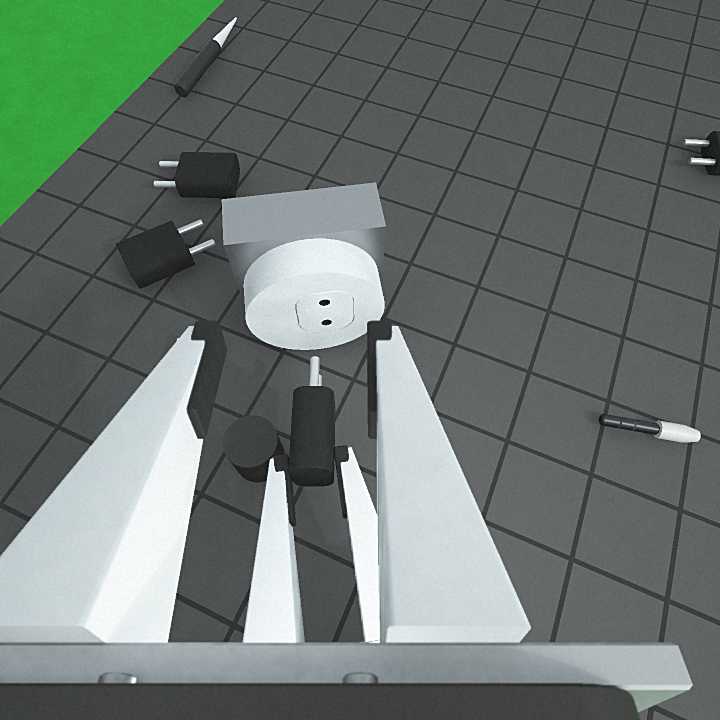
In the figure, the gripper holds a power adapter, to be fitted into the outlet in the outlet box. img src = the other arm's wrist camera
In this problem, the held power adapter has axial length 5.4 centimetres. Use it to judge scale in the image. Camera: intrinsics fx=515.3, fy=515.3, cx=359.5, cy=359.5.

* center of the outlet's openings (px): (325, 312)
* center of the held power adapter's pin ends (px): (316, 367)
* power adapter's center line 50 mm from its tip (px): (312, 469)
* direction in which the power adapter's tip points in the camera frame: [0.00, -0.89, 0.46]
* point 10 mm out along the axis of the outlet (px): (328, 329)
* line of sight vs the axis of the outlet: 57°
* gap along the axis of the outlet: 32.4 mm
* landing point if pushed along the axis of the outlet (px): (309, 311)
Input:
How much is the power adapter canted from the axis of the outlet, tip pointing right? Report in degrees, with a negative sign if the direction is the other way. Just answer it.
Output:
9
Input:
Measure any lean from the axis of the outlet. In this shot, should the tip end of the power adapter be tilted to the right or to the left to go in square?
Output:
It should be tilted to the left.
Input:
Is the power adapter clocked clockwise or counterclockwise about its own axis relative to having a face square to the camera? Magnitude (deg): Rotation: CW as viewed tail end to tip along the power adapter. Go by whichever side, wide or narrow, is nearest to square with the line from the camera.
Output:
counterclockwise, 5°
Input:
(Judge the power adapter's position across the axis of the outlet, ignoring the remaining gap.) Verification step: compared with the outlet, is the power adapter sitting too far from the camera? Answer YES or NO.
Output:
NO
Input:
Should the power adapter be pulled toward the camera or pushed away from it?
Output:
pushed
